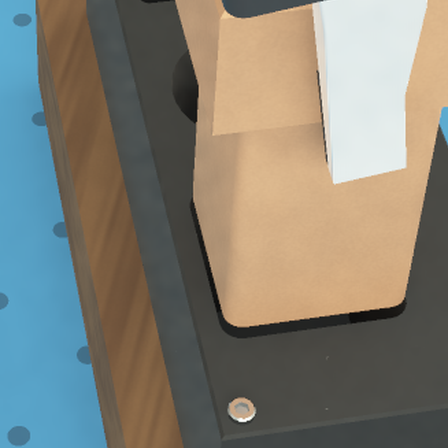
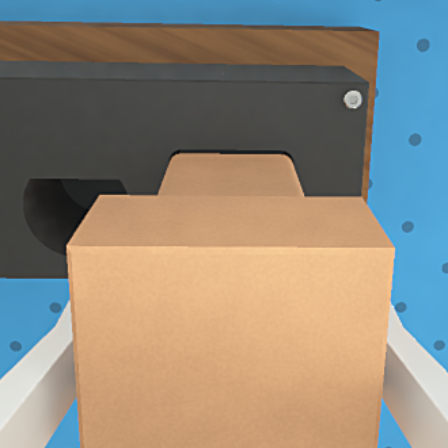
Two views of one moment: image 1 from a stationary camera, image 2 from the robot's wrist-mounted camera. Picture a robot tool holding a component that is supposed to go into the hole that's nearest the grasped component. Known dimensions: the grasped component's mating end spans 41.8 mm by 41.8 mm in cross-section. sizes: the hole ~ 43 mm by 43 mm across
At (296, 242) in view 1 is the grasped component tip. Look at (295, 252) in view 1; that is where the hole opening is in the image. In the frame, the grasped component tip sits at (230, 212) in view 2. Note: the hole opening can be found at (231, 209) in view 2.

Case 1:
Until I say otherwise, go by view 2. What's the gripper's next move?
It's lined up and straight, so push it straight in.
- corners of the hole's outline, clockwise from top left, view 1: (186, 192), (361, 170), (411, 315), (223, 341)
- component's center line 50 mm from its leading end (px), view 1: (314, 95)
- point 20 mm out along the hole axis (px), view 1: (302, 196)
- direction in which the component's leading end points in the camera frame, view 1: [0.00, 0.72, 0.69]
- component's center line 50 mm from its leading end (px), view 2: (230, 271)
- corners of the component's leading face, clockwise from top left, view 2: (169, 153), (293, 154), (289, 268), (171, 268)
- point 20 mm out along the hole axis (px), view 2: (230, 229)
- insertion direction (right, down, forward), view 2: [-0.02, -0.29, 0.96]
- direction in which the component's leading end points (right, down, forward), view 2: [-0.03, -0.29, 0.96]
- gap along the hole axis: 3 mm
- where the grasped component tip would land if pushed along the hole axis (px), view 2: (230, 209)
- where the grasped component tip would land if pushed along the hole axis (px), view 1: (295, 251)
